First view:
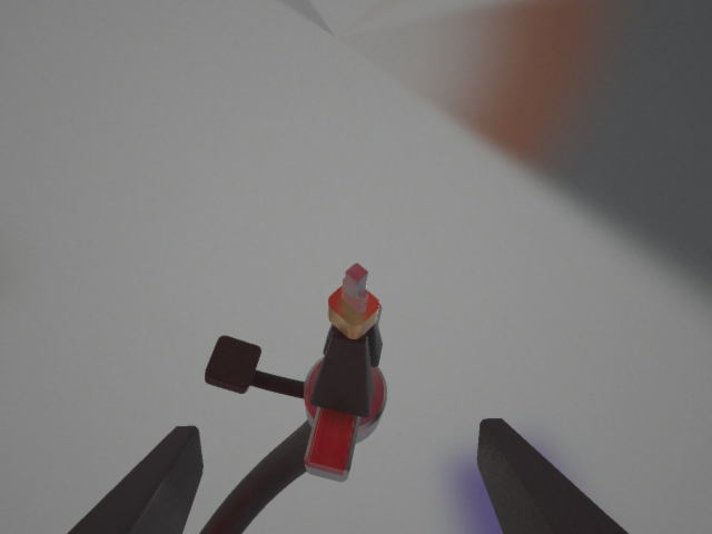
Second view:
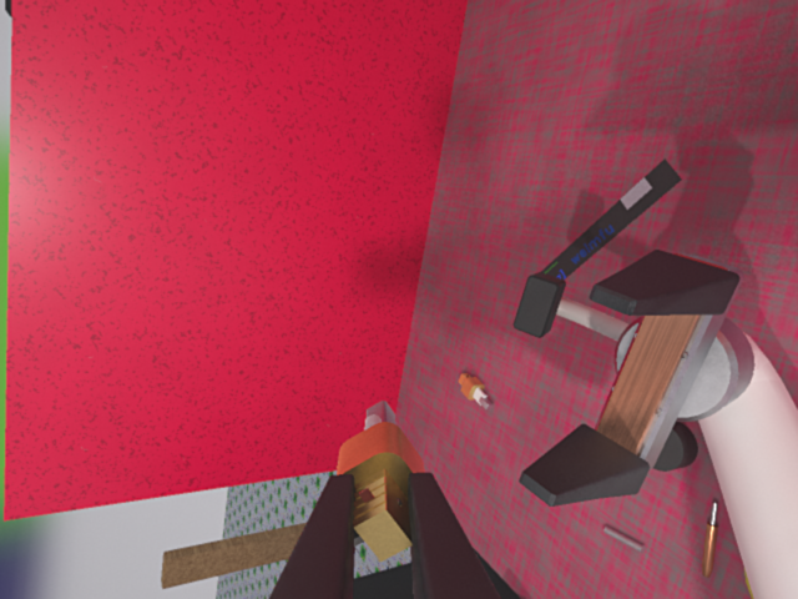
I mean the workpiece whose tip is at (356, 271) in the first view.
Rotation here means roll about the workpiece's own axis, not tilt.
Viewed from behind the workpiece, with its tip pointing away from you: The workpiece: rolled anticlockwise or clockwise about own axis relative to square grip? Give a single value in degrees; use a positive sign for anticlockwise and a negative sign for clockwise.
32
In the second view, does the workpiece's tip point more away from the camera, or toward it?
Away
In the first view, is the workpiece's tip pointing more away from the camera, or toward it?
Toward
